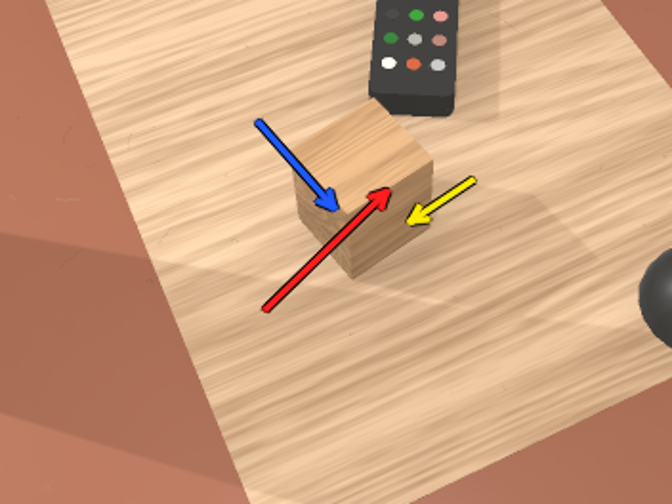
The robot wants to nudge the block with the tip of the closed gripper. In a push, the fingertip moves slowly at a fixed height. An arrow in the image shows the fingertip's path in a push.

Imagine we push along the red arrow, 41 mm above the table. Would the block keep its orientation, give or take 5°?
No.
